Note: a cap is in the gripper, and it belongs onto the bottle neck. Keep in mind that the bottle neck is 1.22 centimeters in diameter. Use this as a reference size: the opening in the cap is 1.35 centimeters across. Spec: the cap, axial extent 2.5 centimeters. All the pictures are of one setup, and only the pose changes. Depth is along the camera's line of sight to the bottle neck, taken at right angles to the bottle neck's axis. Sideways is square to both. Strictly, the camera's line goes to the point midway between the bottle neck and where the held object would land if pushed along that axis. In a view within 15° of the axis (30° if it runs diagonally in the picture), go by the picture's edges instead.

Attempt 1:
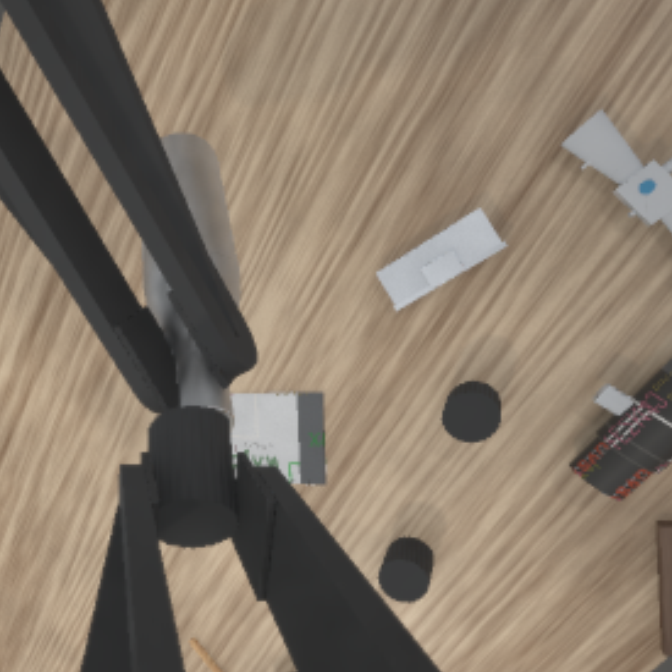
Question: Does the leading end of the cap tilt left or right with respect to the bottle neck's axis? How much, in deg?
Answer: right, 2°

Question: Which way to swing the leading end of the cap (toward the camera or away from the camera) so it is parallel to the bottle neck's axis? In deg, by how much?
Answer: 0°

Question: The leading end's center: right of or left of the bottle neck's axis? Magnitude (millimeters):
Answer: left, 5 mm
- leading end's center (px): (188, 432)
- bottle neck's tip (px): (208, 425)
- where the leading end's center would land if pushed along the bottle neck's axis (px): (188, 424)
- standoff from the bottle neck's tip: 2 mm

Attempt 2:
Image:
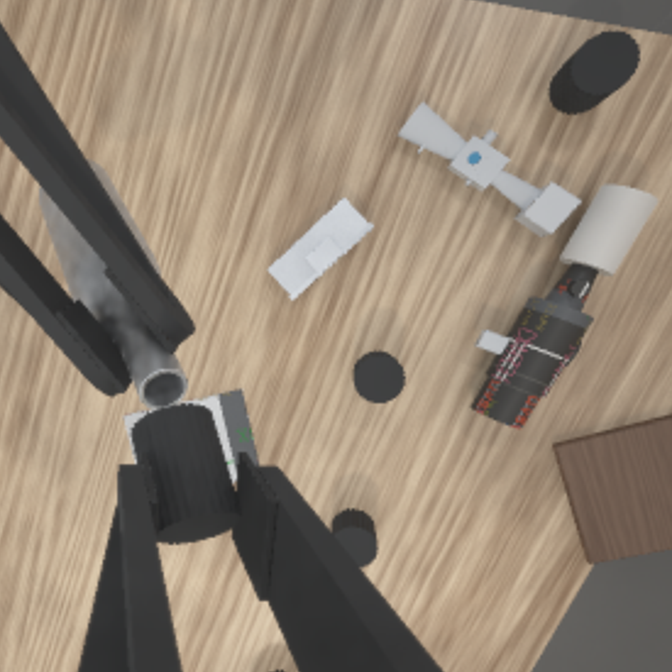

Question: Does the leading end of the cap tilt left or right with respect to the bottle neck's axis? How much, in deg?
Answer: right, 8°

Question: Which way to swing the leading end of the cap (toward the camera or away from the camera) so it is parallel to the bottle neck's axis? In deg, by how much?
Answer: away, 19°

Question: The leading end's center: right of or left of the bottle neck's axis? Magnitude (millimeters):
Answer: left, 2 mm
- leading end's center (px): (171, 424)
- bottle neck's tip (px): (164, 390)
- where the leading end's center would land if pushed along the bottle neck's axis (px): (155, 388)
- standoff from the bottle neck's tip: 13 mm

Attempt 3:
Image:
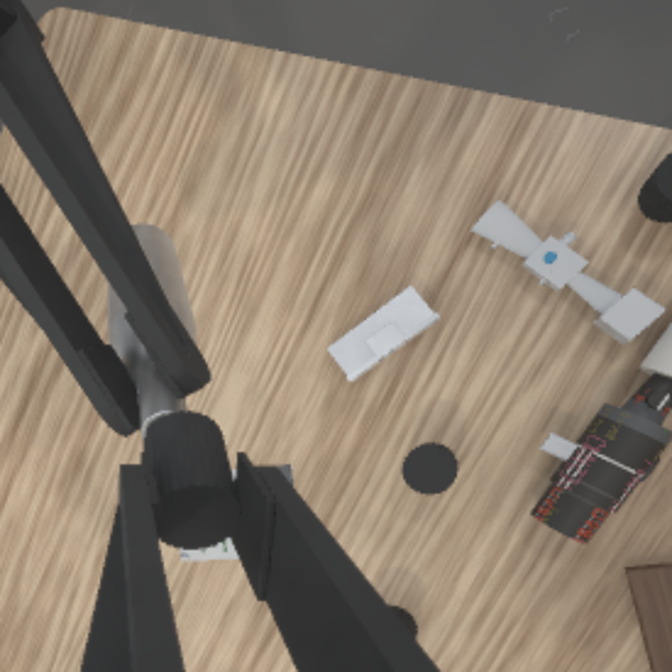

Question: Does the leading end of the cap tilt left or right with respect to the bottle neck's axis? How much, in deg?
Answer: 0°

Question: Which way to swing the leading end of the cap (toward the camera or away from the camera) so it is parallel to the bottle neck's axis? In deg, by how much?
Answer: away, 2°

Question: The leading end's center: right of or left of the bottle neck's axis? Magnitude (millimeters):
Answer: right, 3 mm
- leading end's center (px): (182, 443)
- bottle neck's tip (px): (166, 432)
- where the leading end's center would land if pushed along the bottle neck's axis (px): (179, 422)
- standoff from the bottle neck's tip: 8 mm

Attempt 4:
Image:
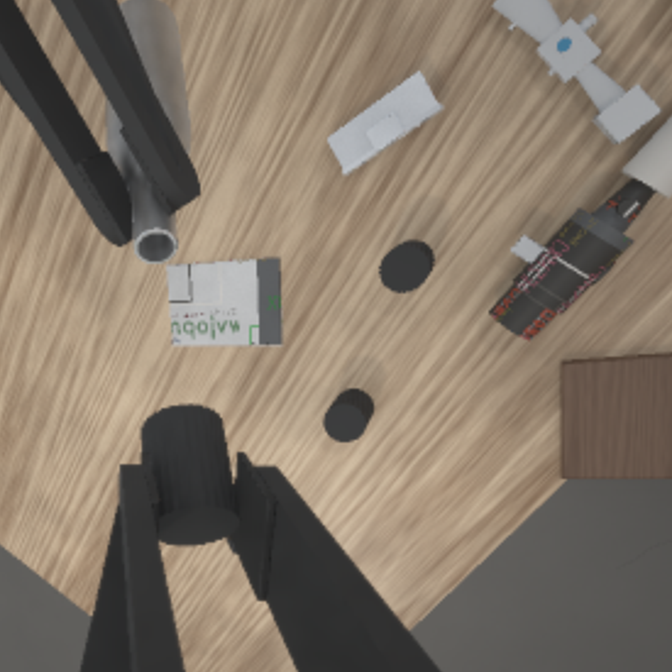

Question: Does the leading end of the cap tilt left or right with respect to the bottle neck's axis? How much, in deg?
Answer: left, 2°

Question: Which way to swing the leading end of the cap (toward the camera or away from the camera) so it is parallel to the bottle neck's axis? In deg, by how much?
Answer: 0°

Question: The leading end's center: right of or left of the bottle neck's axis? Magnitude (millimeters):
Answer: right, 3 mm
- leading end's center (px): (181, 428)
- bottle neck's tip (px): (156, 247)
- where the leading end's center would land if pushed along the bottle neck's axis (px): (166, 248)
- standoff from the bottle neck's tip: 59 mm

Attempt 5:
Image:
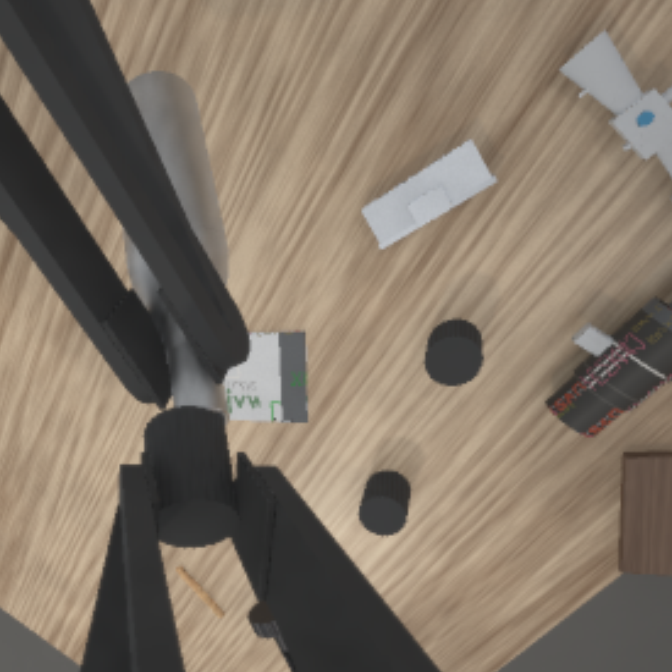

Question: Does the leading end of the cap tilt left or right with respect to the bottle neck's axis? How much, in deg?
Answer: right, 1°

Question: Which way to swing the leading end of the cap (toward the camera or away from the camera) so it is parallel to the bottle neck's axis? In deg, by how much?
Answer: toward, 10°

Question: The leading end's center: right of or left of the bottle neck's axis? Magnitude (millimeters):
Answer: left, 4 mm
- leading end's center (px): (184, 432)
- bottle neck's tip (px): (203, 422)
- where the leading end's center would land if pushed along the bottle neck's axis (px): (183, 426)
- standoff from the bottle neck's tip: 2 mm

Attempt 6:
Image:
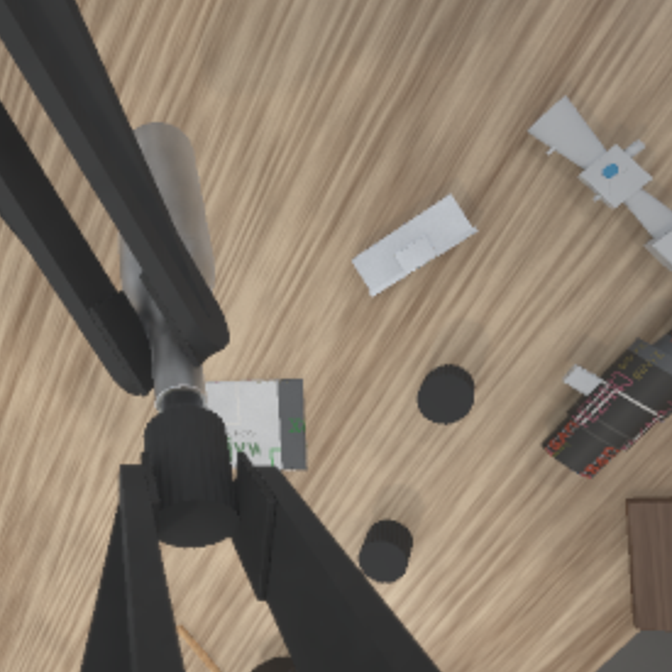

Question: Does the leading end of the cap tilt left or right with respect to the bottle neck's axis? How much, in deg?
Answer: 0°

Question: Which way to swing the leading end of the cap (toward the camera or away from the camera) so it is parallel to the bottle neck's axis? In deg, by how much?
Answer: 0°

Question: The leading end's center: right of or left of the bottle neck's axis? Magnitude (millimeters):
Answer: 0 mm
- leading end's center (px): (184, 432)
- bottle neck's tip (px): (181, 404)
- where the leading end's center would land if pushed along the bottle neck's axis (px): (181, 404)
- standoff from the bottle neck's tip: 9 mm

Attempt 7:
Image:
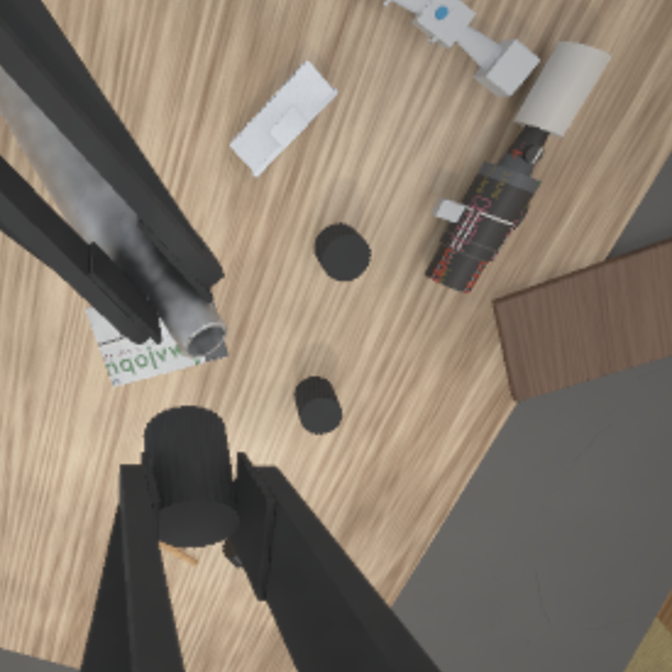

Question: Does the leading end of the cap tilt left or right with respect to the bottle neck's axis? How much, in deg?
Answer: right, 18°

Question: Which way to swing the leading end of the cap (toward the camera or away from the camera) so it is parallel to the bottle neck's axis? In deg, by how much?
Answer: toward, 19°

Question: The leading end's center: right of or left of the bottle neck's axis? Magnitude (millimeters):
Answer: left, 15 mm
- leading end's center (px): (184, 432)
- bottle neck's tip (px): (205, 341)
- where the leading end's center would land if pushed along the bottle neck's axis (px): (148, 373)
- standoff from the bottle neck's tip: 18 mm
